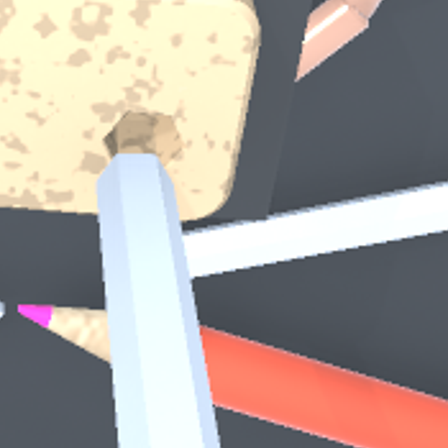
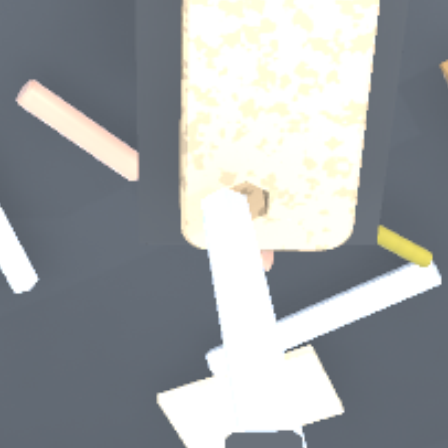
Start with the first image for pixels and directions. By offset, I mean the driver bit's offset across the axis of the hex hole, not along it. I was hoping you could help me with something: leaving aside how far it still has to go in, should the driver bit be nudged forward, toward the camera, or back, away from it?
forward

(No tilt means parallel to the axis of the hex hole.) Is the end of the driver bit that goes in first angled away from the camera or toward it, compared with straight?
away

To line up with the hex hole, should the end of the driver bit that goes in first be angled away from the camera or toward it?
toward

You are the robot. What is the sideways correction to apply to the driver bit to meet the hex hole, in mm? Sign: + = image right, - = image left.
+1.5 mm

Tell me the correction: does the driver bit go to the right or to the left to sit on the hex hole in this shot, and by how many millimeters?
To the right, 1.5 millimeters

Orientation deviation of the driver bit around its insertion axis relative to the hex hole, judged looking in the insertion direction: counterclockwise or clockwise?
counterclockwise

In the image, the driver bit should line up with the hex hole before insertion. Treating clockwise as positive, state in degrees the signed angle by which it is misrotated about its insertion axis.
-4°

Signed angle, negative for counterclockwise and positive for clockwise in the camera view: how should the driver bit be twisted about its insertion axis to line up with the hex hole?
4°
